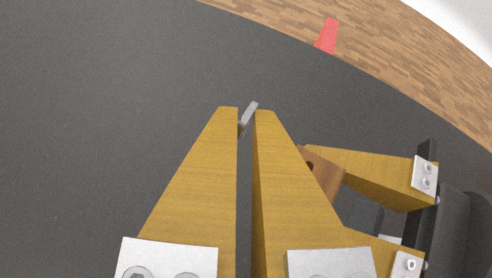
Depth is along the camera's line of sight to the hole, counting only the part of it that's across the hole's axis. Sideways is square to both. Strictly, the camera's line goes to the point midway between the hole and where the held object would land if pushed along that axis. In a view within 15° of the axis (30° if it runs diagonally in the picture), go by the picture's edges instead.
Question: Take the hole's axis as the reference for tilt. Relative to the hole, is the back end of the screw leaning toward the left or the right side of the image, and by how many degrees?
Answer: Toward the right side, 6 degrees
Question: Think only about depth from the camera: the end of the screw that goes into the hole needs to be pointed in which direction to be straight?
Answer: Toward the camera
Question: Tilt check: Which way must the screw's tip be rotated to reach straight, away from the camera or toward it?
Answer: The tip must be rotated 4° toward the camera.
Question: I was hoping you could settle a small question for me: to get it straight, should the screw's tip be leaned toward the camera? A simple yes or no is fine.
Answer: Yes
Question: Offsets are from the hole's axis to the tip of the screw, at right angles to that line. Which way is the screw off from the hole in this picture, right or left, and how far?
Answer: Left, 31 mm
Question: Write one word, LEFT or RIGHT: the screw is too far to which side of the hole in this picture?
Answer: LEFT
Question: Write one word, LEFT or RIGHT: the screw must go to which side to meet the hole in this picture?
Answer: RIGHT
